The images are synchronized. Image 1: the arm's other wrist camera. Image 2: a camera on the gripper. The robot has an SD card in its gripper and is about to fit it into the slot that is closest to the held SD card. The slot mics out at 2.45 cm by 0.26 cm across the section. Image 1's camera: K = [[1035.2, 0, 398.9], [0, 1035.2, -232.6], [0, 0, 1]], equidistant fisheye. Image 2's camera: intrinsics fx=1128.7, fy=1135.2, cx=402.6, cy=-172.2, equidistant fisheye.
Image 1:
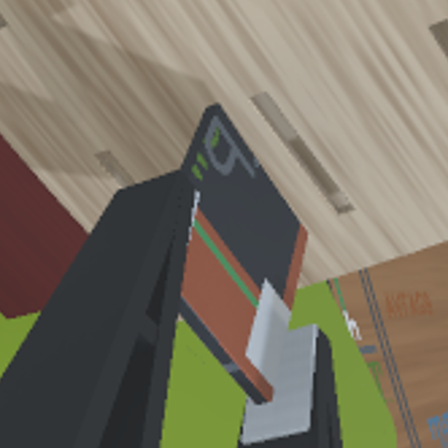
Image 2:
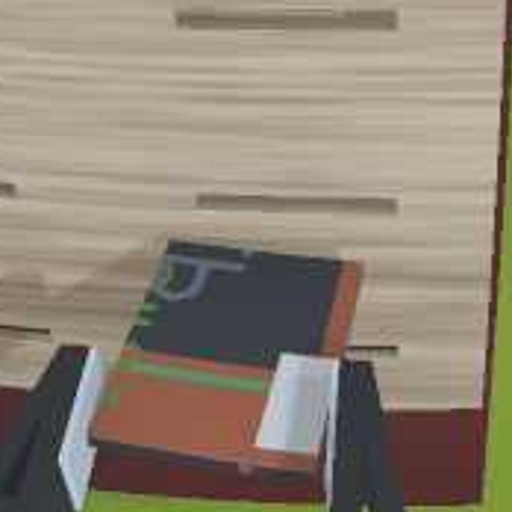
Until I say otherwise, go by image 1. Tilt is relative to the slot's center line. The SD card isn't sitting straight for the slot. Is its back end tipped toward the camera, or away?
Toward
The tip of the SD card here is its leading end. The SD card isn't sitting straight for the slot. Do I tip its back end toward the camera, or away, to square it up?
Away
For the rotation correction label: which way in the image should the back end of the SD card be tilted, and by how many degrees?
Right, 4.6°
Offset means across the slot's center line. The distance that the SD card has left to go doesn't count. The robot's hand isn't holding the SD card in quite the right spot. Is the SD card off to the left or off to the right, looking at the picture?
It's off to the left.
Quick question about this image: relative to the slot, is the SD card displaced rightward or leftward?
It's displaced leftward.
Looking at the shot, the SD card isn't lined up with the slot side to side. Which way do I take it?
Right
